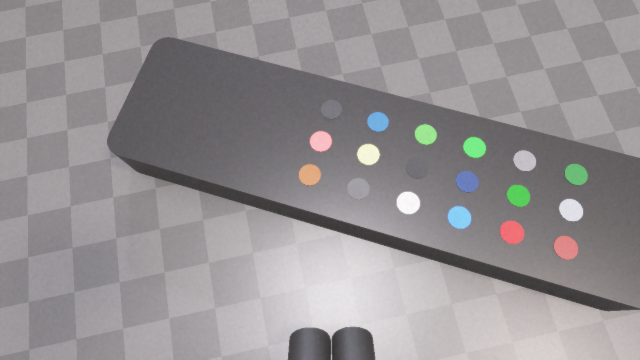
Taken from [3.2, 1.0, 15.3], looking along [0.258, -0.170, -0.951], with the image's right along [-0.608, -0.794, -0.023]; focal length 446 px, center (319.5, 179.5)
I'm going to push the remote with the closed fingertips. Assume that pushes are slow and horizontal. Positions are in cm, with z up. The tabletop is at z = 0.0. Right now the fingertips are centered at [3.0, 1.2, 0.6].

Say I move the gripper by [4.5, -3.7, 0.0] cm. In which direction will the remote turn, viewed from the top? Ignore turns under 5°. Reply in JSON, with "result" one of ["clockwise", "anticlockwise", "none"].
{"result": "clockwise"}

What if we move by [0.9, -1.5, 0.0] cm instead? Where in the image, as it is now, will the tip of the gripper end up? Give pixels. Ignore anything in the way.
[351, 282]

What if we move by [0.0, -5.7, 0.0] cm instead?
[467, 225]
